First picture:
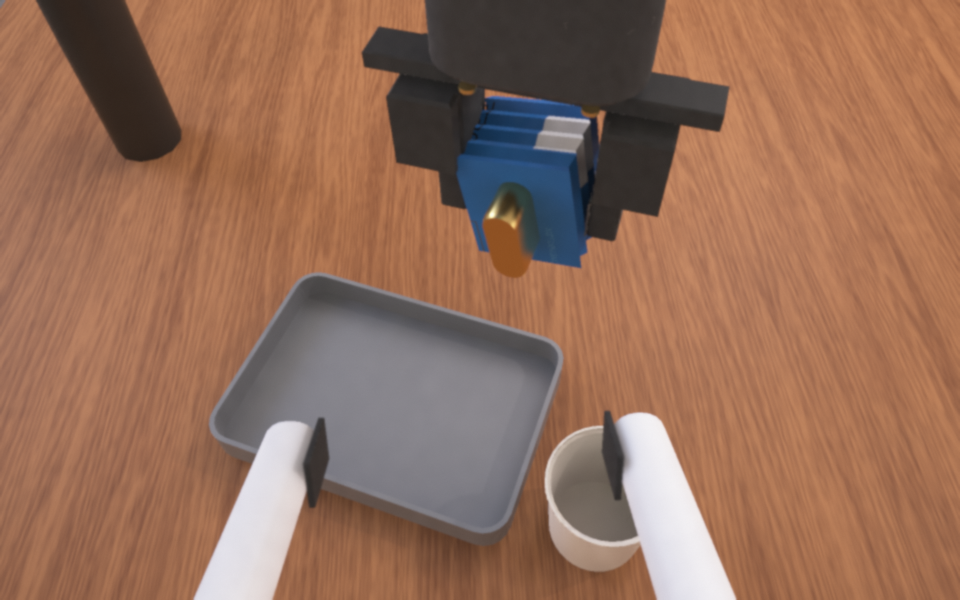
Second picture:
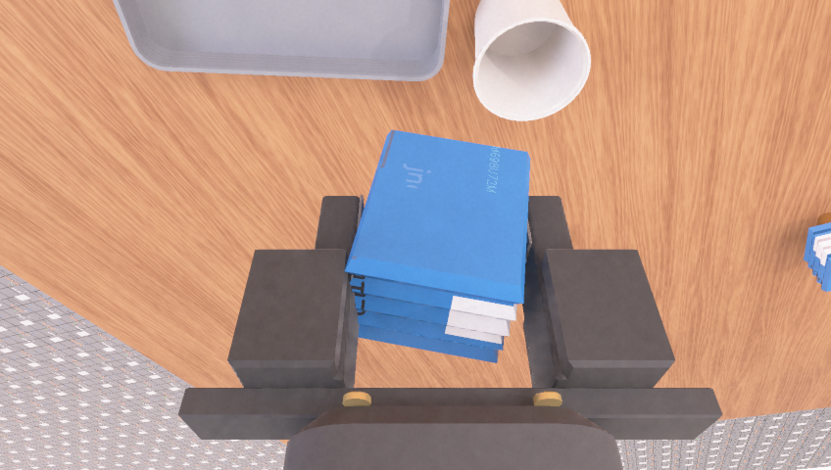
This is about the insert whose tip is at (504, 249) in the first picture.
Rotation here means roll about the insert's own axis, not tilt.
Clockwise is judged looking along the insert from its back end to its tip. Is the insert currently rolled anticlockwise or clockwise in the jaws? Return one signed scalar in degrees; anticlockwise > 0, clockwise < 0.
-10
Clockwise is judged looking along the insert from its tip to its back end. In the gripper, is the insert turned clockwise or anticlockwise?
Anticlockwise
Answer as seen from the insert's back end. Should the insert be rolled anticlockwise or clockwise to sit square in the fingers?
Anticlockwise
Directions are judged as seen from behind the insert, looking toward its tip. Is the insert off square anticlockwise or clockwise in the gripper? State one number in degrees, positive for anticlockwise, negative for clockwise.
-10
